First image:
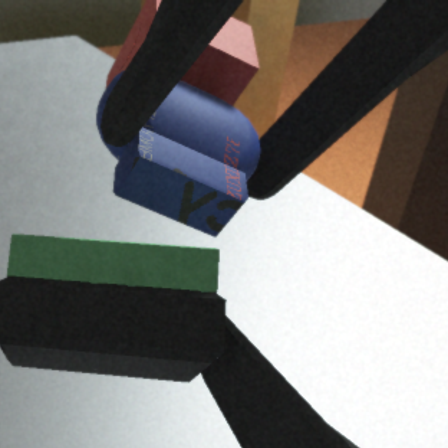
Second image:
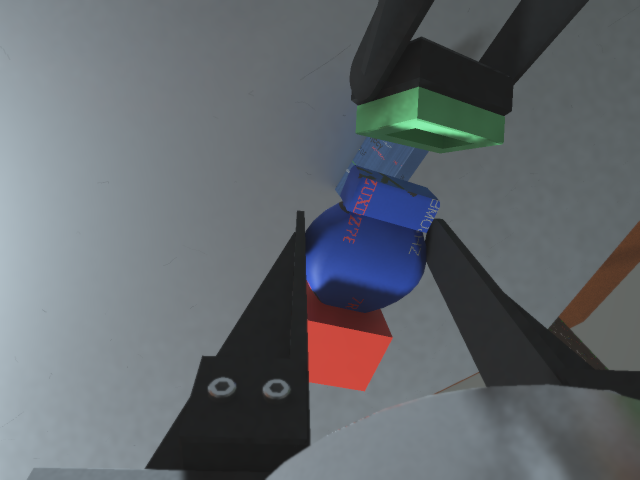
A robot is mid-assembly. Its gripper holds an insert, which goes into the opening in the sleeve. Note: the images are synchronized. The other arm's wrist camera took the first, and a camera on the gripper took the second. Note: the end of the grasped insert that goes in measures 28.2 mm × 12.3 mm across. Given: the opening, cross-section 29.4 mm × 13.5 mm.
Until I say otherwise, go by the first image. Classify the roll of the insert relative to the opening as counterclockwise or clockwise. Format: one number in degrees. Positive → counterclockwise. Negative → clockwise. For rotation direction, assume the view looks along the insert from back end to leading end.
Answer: +22

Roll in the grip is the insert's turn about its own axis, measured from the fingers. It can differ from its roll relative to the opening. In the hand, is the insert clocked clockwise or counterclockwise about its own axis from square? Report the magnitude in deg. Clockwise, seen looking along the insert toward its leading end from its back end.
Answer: 6 degrees clockwise

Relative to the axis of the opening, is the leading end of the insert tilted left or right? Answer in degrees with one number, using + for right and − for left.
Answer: +2

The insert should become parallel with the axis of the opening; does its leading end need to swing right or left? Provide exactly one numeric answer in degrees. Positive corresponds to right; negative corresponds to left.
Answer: -2

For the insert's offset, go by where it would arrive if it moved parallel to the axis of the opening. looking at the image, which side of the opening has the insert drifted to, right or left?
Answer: right

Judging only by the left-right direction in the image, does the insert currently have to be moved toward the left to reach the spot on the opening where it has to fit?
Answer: Yes

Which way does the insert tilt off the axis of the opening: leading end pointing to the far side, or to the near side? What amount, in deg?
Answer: 29 degrees to the near side

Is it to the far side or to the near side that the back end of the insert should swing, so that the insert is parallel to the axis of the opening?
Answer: Near side

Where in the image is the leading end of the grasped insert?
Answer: x=179, y=198

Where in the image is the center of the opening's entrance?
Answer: x=110, y=261

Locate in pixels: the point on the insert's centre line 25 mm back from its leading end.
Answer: x=178, y=139

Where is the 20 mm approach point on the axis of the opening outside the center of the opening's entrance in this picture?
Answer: x=117, y=180

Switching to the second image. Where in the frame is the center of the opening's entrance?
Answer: x=430, y=139

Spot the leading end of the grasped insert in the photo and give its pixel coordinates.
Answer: x=396, y=182

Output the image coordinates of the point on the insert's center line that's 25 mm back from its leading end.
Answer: x=367, y=249

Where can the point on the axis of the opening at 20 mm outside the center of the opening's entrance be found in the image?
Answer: x=427, y=198

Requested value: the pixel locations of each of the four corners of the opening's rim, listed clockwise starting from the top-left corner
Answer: x=384, y=134, x=415, y=128, x=474, y=143, x=442, y=148

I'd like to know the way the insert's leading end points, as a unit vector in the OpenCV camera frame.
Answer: [0.34, -0.85, -0.40]

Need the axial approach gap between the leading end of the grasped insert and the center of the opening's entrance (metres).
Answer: 0.0163

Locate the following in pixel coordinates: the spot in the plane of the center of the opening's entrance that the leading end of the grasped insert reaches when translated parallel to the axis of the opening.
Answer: x=399, y=131

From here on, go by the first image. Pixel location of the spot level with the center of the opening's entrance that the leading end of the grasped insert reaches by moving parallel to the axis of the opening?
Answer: x=175, y=266

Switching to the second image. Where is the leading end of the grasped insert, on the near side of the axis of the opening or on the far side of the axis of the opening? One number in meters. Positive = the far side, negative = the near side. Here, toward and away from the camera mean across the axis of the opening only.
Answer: -0.0106
